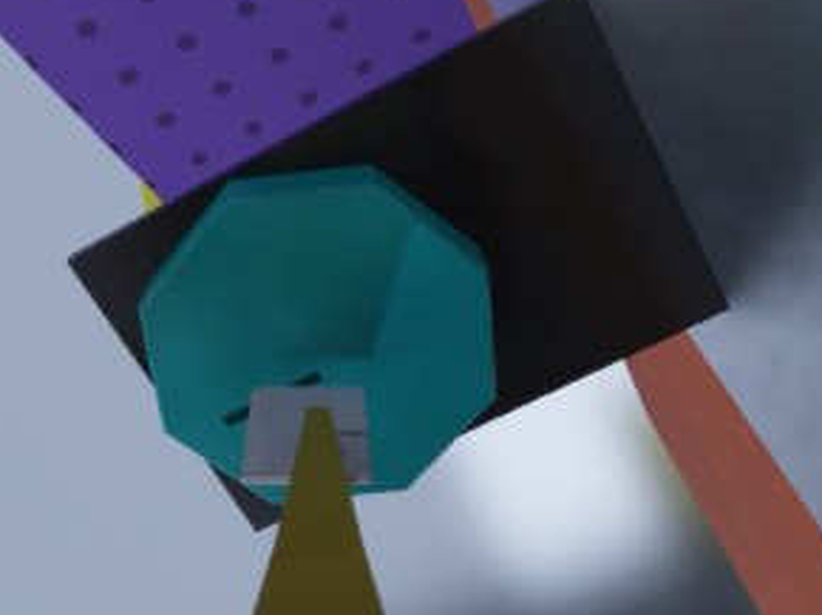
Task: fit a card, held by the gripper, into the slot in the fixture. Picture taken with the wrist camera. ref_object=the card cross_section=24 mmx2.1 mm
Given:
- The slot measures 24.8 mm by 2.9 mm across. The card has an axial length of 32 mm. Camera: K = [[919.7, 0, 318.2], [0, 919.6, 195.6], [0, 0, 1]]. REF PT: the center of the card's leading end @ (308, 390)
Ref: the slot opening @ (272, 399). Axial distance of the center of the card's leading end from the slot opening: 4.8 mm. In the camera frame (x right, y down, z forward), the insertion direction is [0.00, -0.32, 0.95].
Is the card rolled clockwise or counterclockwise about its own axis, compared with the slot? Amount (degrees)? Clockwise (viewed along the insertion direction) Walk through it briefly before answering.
Across its leading end, its midline runs from (253, 390) to (363, 390)
Matched to the slot, that would run from (260, 414) to (356, 366)
So it's rolled about 29° clockwise
Answer: 29° clockwise

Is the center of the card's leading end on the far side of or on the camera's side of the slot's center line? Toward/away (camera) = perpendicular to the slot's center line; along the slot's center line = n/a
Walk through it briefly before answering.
Leading end at (308, 390), slot at (272, 399)
Gap along the axis ≈ 4.8 mm
Pushed straight in, it lands at (308, 379)
Its miss has a component of 22.0 px towards the camera
Scale that way ≈ 3.94 px/mm
Offset = 22.0 / 3.94 = 5.6 mm
Answer: camera's side

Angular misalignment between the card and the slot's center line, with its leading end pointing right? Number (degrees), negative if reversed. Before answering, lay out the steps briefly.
Leading end at (308, 390)
10 mm back along its center line: (307, 415)
If it were straight, that would be at (307, 415)
The difference has a component of 0.0 px right
At about 4.82 px/mm, that's 0.0 / 4.82 = 0.0 mm
Its rear end leans asin(0.0 / 10) = 0° that way
Answer: 0

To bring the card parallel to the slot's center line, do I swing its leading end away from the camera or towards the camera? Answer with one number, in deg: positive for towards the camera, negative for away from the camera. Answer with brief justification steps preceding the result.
Leading end at (308, 390)
10 mm back along its center line: (307, 415)
If it were straight, that would be at (307, 415)
The difference has a component of 0.2 px towards the camera
At about 4.2 px/mm, that's 0.2 / 4.2 = 0.0 mm
Its rear end leans asin(0.0 / 10) = 0° that way
Answer: 0
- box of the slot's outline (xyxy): [221, 370, 323, 427]
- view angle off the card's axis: 30°
